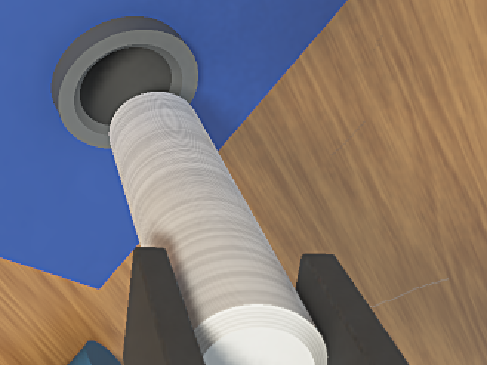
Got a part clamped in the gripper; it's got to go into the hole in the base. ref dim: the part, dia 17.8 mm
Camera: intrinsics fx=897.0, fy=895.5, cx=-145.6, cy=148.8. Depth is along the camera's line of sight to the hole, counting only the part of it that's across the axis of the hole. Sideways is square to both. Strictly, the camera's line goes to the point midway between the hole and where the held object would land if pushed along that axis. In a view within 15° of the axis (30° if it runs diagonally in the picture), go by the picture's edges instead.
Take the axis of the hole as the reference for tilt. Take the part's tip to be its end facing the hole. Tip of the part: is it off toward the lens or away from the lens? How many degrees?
Away from the lens, 17.4°
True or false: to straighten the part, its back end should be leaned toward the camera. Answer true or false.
false
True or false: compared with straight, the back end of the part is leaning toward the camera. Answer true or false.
true
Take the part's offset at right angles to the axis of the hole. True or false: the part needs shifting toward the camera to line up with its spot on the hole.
True
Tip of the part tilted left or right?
Right
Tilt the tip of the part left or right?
Left
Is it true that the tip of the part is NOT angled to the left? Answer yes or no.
yes
